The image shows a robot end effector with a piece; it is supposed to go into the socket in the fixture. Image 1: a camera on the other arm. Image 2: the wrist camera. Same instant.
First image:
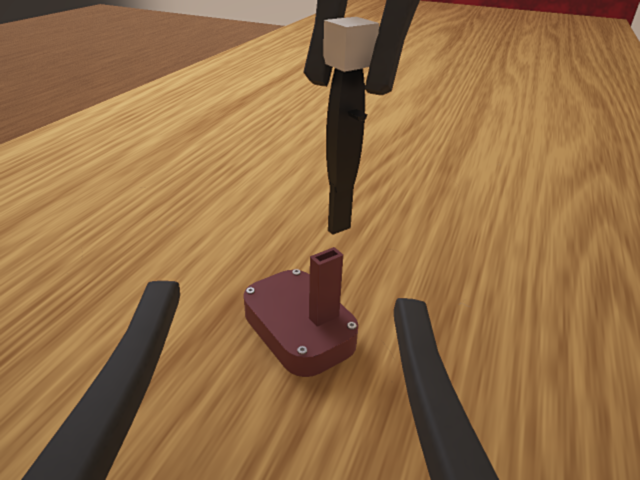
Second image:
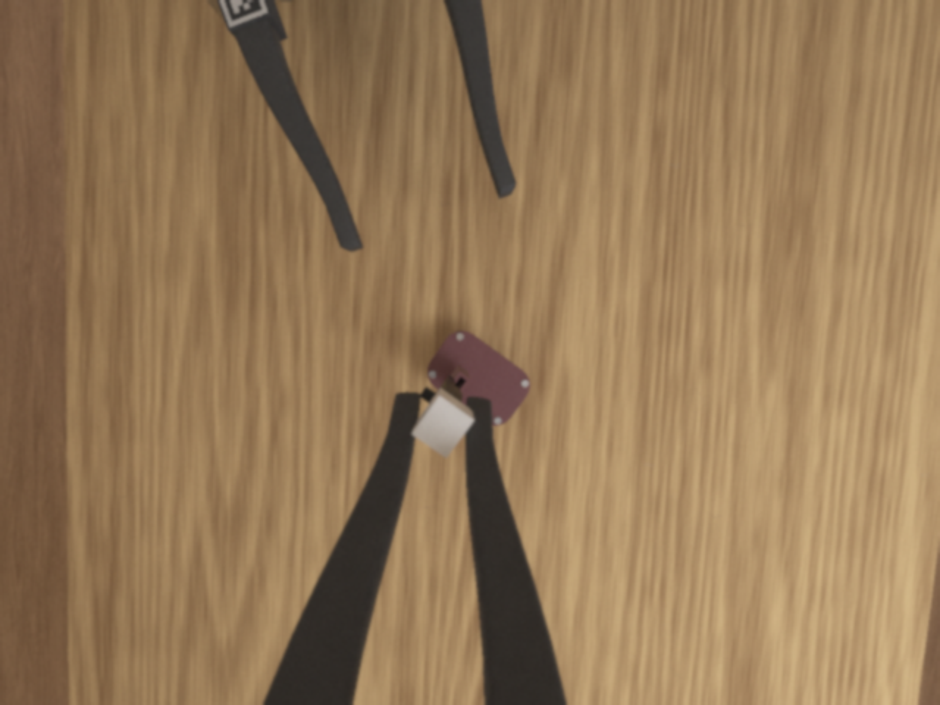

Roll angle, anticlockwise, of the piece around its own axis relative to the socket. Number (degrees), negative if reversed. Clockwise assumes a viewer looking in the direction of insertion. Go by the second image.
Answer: -0.1

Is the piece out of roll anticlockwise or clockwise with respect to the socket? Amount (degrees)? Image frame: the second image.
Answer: 0.1 degrees clockwise

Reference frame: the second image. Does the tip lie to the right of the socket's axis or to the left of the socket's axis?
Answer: Left

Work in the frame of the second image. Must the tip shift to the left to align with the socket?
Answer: No

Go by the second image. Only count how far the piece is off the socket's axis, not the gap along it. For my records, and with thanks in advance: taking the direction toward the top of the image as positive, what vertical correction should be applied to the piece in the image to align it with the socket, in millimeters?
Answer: -3 mm

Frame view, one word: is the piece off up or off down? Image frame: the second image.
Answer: up

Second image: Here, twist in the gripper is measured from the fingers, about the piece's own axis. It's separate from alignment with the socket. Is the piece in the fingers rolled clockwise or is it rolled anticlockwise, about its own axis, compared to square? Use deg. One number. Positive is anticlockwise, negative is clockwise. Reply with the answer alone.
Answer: -31.3
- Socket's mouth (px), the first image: x=326, y=255
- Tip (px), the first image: x=339, y=229
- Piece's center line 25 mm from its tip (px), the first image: x=342, y=173
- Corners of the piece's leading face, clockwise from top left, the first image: x=328, y=231, x=345, y=225, x=350, y=228, x=332, y=235
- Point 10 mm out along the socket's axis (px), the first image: x=327, y=236
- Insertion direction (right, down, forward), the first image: [-0.03, 0.82, 0.57]
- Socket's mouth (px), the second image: x=457, y=386
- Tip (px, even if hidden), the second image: x=446, y=385
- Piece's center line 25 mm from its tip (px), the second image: x=445, y=394
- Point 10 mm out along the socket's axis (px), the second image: x=458, y=389
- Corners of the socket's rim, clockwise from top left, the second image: x=460, y=376, x=466, y=380, x=455, y=396, x=449, y=392
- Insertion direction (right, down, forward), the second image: [-0.05, -0.07, 1.00]
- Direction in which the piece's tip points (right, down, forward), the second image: [-0.05, -0.07, 1.00]
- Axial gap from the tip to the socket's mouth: 16 mm
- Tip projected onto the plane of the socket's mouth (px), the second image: x=446, y=380
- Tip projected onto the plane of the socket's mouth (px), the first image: x=337, y=262

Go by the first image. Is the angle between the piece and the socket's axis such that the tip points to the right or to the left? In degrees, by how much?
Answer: 0.0 degrees

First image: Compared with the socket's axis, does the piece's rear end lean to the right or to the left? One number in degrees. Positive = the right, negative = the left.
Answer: 0.0
